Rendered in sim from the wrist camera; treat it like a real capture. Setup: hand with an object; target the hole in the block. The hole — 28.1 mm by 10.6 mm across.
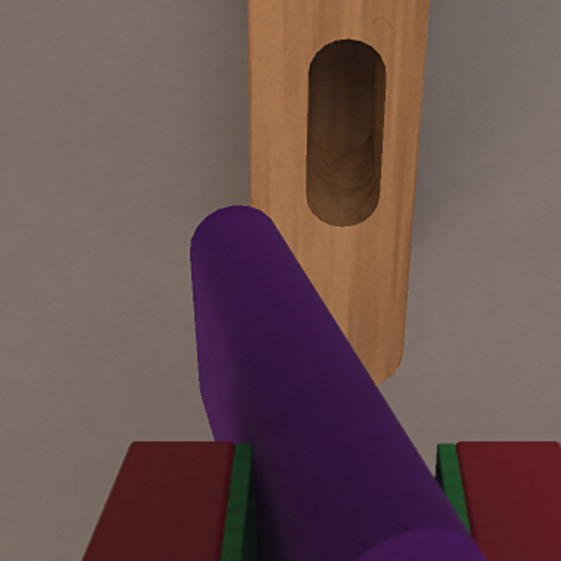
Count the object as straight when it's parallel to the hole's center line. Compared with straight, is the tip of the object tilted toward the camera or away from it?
The tip is tilted 6.8° away from the camera.

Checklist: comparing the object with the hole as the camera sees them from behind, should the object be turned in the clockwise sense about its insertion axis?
Yes

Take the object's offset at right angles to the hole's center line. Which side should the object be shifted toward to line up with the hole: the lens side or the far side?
the lens side

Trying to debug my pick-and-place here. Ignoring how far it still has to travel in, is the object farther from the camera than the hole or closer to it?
Farther

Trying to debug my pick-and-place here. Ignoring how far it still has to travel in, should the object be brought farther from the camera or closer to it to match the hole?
Closer

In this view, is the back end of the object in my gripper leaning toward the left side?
No

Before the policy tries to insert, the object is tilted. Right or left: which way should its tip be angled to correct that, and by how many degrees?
Right, 15.7 degrees

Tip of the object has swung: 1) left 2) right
1

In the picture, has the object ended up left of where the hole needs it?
Yes
